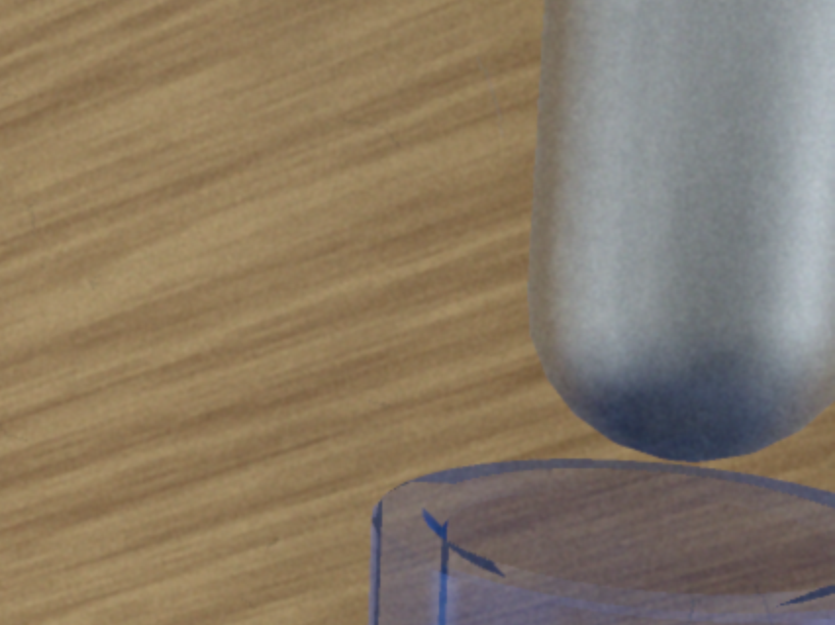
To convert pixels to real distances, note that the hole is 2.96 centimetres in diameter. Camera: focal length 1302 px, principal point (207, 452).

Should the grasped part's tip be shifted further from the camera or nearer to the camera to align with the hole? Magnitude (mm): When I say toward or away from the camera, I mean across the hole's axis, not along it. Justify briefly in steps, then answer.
Tip at (681, 454), hole at (642, 521)
Gap along the axis ≈ 3.6 mm
Pushed straight in, it lands at (677, 498)
Its miss has a component of 25.4 px further from the camera
Scale that way ≈ 3.33 px/mm
Offset = 25.4 / 3.33 = 7.6 mm
Final answer: Nearer, 7.6 mm

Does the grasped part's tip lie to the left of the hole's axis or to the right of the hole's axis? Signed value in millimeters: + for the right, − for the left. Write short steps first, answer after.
Tip at (681, 454), hole at (642, 521)
Gap along the axis ≈ 3.6 mm
Pushed straight in, it lands at (677, 498)
Its miss has a component of 32.9 px to the right
Scale that way ≈ 13.68 px/mm
Offset = 32.9 / 13.68 = 2.4 mm
Final answer: 2.4

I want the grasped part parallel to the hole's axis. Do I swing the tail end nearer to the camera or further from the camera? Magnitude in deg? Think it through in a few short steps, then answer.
If it were straight, the grasped part would be seen about 77° from end-on
It's seen about 77° from end-on
Its tail end leans 77 - 77 = 0°
Final answer: 0 degrees
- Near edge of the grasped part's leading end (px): (681, 461)
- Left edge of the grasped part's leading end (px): (648, 451)
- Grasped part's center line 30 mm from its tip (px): (716, 59)
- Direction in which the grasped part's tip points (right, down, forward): [0.00, 0.97, 0.23]
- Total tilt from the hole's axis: 0 degrees
